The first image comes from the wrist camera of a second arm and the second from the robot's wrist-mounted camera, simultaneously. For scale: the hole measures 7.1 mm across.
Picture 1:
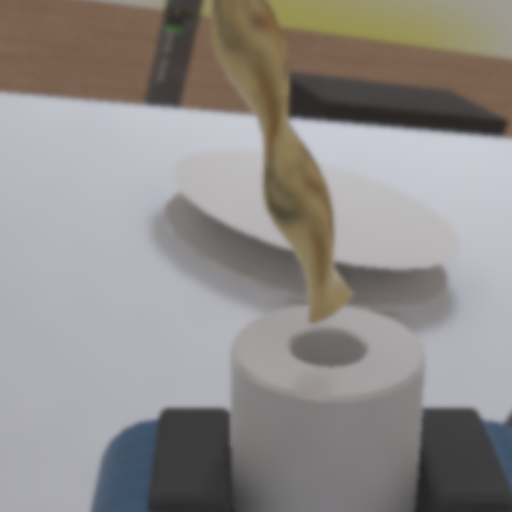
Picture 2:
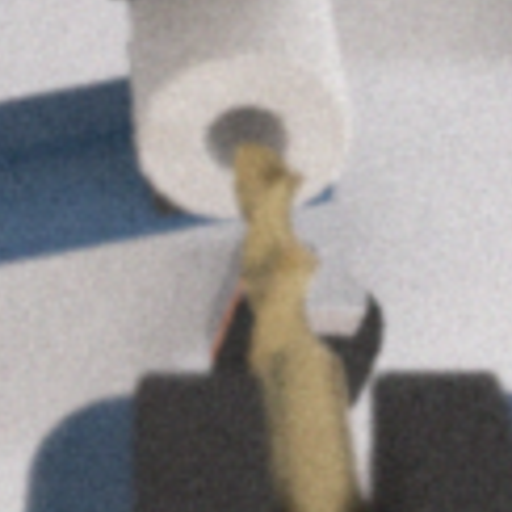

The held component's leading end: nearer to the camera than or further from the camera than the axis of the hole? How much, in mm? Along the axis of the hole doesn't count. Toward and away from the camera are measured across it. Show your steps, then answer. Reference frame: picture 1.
Picture 1: leading end at [330, 307], hole at [327, 346]
Picture 2: leading end at [267, 166], hole at [245, 141]
Let g be the gap along the axis, d the offset away from picture 1's camera, and s the offset to the right in picture 1
s ≈ 0.1 mm
In picture 1 it looks 3.6 mm out along the axis: 0.88 g + 0.48 d = 3.6
In picture 2 it looks 1.5 mm across the axis (right is positive): 1.0 d - 0.06 s = 1.5
Solving: g = 3.3 mm, d = 1.5 mm
So: 1.5 mm further
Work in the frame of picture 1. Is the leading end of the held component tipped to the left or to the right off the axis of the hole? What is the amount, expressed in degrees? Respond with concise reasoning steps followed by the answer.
Leading end at [330, 307]
20 mm back along its center line: [268, 107]
If it were straight, that would be at [338, 97]
The difference has a component of 68.9 px to the left
At about 11.69 px/mm, that's 68.9 / 11.69 = 5.9 mm
Its back end leans asin(5.9 / 20) = 17° that way, so its leading end points to the right
So: 17 degrees right
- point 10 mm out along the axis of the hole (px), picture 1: [331, 246]
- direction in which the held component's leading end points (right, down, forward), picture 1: [0.30, 0.89, 0.35]
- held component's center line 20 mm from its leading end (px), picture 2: [283, 279]
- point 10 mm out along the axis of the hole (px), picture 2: [257, 223]
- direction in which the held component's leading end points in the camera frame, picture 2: [0.00, -0.31, 0.95]
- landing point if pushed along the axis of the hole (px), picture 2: [263, 140]
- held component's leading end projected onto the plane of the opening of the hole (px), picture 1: [329, 338]
